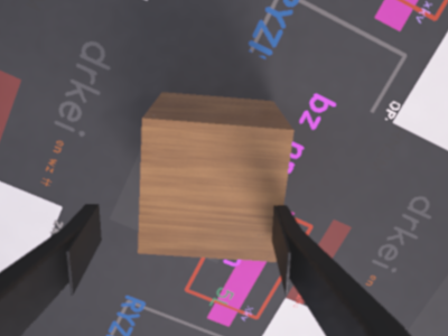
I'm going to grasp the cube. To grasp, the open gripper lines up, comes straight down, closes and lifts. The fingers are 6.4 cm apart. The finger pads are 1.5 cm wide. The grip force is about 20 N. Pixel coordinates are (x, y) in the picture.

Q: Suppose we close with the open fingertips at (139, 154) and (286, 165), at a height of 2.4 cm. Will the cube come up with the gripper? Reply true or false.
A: true
